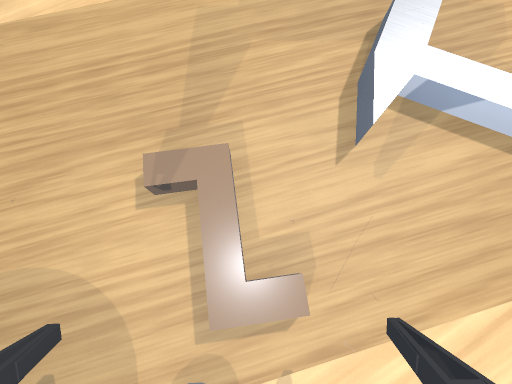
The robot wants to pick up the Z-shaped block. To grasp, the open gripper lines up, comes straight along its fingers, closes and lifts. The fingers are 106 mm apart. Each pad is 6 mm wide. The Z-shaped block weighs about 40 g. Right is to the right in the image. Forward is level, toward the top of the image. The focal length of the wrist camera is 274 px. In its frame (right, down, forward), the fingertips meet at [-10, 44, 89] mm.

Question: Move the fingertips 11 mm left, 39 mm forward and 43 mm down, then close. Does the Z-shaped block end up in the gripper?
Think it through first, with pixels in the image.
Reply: Open fingertips: [110, 230] and [316, 227]
Their height above the table: 11 mm
Way in: clear.
The fingers overlap it by 8 mm from their tips.
Width at the pads: 18 mm
Once gripped, the pads press on it about 5° from head-on.
Weight: about 40 g
Center of mass: [221, 230]
The pads can hold that.
Answer: Yes.

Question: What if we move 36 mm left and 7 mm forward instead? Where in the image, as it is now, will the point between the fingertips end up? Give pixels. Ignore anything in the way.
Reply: [118, 306]

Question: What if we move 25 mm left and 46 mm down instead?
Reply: [184, 309]

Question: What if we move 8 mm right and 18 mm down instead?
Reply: [251, 319]

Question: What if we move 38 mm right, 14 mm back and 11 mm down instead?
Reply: [335, 364]
